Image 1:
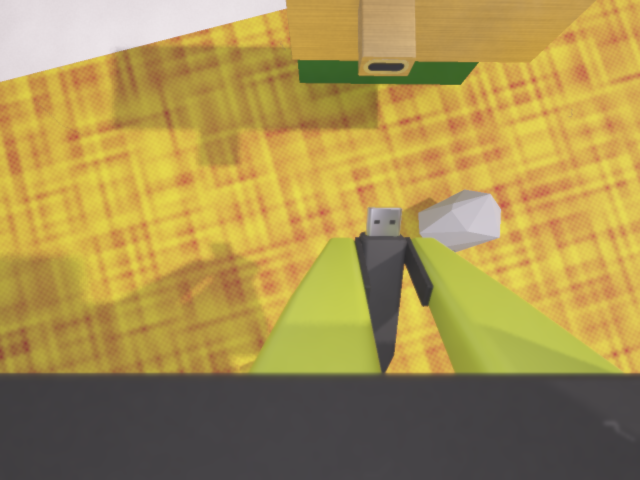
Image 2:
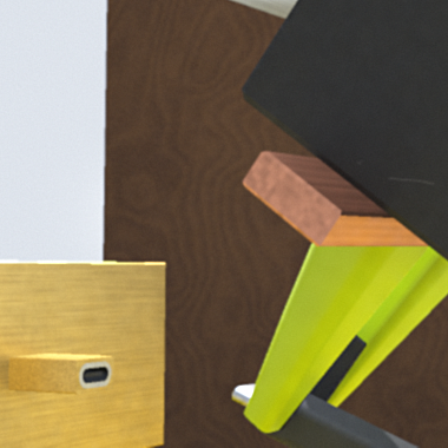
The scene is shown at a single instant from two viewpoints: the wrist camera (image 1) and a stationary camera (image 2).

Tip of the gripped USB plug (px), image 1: (384, 207)
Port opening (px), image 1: (386, 66)
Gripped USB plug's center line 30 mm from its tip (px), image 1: (375, 318)
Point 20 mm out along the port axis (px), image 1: (387, 148)
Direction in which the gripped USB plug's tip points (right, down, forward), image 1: [0.01, -0.95, -0.30]
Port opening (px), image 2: (95, 374)
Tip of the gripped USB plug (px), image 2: (243, 391)
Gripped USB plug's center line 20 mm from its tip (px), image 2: (334, 437)
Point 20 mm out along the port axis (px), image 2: (182, 379)
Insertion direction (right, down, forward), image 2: [-0.89, 0.03, 0.46]
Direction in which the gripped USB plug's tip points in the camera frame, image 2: [-0.82, -0.33, 0.46]
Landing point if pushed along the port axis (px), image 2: (94, 383)
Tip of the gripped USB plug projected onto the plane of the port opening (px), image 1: (382, 71)

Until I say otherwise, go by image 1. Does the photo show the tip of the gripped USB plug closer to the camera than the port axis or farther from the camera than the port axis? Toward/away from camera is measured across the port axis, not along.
Farther

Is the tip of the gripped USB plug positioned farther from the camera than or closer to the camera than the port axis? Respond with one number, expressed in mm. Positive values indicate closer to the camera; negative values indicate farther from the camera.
-1.5

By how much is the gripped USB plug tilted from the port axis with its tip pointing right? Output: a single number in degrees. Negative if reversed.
5.5

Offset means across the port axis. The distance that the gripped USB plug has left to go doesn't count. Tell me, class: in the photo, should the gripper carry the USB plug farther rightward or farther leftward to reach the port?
It should carry it farther rightward.

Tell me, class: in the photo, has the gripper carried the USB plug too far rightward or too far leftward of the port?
It has carried it too far leftward.

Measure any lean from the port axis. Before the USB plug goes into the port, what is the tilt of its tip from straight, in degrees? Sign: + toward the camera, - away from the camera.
+20.6°

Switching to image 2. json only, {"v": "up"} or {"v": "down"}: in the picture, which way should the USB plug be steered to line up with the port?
{"v": "up"}

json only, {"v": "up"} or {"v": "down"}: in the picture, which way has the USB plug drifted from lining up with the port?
{"v": "down"}
